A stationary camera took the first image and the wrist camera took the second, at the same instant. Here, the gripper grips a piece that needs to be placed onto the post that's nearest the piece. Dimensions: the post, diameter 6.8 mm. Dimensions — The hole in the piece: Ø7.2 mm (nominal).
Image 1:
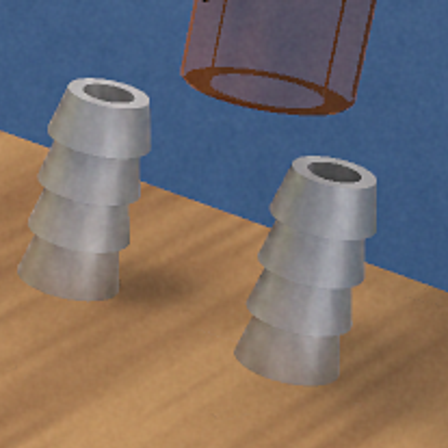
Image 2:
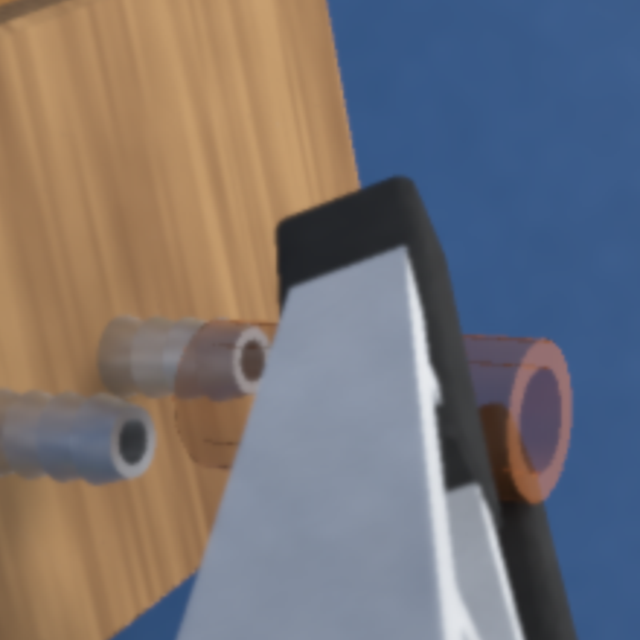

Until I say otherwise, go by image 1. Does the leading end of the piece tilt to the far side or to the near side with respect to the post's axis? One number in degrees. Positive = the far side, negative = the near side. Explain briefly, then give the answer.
If it were straight, the piece would be seen about 72° from end-on
It's seen about 76° from end-on
Its rear end leans 76 - 72 = 4° to the far side, so its leading end points to the near side
=> -4

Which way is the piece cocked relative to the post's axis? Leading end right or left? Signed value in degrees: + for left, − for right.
-2

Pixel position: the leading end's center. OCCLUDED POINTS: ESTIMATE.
[266, 90]

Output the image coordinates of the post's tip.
[334, 172]

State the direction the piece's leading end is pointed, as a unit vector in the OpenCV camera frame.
[-0.13, 0.92, 0.38]

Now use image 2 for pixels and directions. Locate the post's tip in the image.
[133, 441]

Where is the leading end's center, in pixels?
[212, 393]

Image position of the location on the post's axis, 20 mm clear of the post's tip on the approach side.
[369, 457]

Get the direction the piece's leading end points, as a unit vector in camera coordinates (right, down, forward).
[-0.85, -0.05, 0.53]

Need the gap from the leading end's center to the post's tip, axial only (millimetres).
4.2

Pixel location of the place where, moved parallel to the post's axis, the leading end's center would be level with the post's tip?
[166, 390]

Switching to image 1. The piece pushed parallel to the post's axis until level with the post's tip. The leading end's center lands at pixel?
[251, 154]

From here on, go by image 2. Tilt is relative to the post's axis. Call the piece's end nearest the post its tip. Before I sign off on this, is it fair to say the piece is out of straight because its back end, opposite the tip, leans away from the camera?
Yes

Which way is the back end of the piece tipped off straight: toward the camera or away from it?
The back end is tipped away from the camera.
